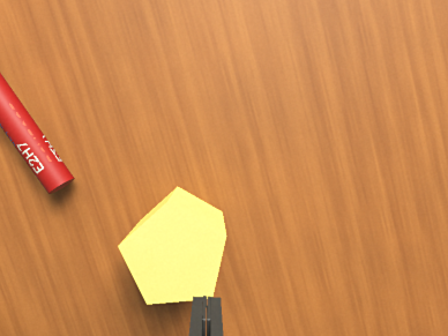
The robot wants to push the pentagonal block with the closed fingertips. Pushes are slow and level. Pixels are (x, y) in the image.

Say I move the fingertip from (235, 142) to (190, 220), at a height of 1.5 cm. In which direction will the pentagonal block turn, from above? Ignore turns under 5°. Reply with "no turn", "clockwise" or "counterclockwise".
no turn
